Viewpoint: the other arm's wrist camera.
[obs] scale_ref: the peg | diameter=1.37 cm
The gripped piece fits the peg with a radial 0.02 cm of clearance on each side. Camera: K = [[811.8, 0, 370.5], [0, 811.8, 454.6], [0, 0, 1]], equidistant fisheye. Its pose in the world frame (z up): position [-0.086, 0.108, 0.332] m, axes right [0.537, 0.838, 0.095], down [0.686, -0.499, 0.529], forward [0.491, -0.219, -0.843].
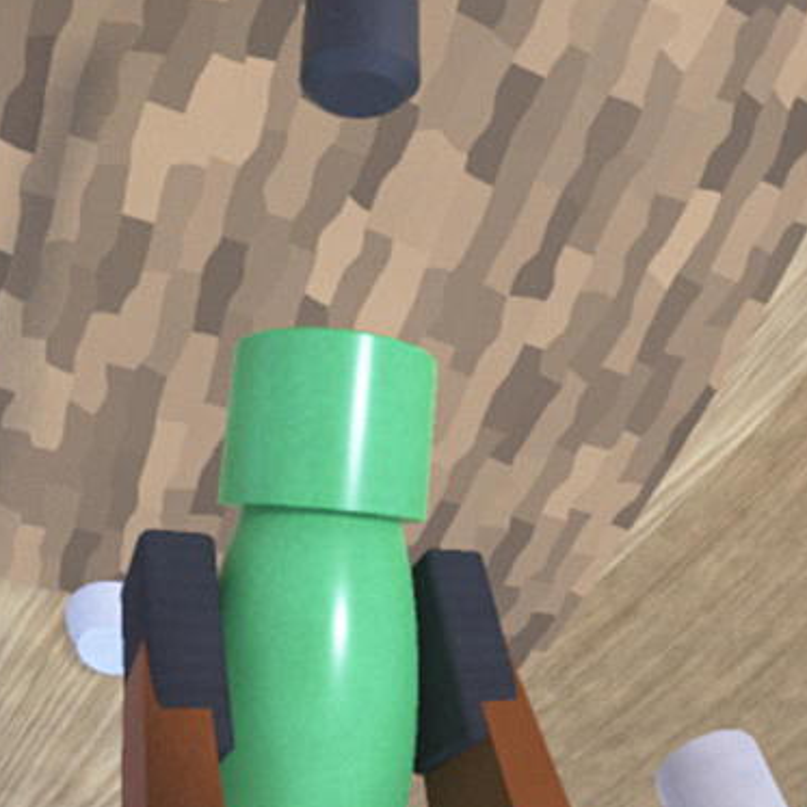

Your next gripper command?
Tilt the gripped piece's back end 4 deg right, pivoting on its leading end. Move the gripped piece 1.8 mm right and 3.3 mm away from the camera. Then push it straight on.

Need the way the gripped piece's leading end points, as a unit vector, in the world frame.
[-0.57, 0.54, -0.62]

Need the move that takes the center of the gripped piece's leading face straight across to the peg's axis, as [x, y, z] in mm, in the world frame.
[2.9, 0.4, -2.3]

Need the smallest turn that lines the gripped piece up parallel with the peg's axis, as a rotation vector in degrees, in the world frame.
[-3, 0, 3]

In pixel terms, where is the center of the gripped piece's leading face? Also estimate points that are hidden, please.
(336,355)

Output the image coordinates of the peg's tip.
(359,96)

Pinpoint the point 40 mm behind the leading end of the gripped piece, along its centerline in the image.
(299,779)

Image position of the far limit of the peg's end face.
(358,118)

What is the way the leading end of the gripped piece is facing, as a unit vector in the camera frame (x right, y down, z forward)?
[0.08, -0.99, 0.13]

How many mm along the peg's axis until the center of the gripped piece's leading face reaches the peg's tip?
31.4 mm

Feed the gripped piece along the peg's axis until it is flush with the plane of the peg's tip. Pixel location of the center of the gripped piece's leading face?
(343,79)

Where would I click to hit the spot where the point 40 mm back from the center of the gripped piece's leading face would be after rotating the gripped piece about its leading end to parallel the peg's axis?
(329,784)
